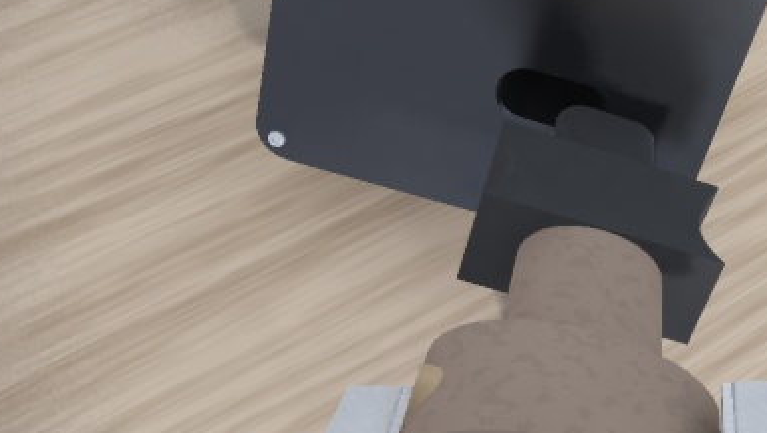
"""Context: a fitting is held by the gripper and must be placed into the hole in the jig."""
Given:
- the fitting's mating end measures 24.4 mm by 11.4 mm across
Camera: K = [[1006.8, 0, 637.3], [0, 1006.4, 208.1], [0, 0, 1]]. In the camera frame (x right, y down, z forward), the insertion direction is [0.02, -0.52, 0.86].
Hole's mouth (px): (552, 103)
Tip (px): (605, 133)
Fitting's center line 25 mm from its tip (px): (599, 188)
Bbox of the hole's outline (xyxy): [498, 71, 605, 134]
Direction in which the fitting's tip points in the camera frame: [0.03, -0.53, 0.84]
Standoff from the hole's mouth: 0.6 mm
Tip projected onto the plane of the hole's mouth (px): (605, 132)

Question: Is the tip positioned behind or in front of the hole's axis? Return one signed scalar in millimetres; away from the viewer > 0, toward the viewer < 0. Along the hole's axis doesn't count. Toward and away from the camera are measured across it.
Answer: 5.4

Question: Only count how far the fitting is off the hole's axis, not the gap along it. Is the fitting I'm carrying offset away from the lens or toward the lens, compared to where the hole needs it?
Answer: It's offset away from the lens.

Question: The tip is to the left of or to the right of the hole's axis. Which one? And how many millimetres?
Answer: 13.5 mm right

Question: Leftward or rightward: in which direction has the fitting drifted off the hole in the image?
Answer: Rightward

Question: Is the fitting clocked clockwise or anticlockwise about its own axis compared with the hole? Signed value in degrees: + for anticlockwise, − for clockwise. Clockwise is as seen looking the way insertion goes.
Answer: -1

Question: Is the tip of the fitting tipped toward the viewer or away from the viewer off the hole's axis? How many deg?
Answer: 1° toward

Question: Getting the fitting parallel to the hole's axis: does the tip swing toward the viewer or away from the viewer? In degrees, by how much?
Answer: 1° away

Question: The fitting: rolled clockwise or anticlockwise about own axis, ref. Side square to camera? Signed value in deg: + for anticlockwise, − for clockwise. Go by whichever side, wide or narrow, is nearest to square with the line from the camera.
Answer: -12
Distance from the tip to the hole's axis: 14.5 mm
